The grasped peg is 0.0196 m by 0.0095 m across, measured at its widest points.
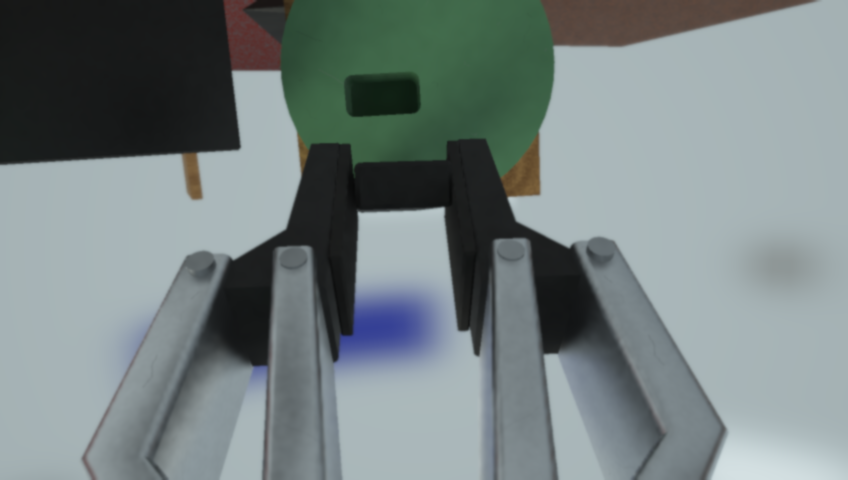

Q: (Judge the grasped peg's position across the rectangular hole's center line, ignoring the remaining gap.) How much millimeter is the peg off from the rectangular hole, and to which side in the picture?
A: 2 mm to the right

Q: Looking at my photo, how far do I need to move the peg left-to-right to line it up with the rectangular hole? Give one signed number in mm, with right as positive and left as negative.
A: -2 mm

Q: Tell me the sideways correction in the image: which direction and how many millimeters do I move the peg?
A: Left, 2 mm

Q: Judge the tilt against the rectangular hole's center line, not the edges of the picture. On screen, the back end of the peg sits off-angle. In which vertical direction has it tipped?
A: Up

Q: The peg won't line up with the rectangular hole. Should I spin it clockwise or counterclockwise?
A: Spin it 2° counterclockwise.

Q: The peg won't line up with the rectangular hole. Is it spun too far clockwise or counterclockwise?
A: It's spun 2° too far clockwise.

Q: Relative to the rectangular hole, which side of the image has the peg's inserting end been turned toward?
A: Left

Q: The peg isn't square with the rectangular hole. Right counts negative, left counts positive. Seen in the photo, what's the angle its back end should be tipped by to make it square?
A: 4°

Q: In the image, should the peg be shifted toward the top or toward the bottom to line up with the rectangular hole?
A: Toward the top

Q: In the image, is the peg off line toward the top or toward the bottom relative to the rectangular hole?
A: Toward the bottom
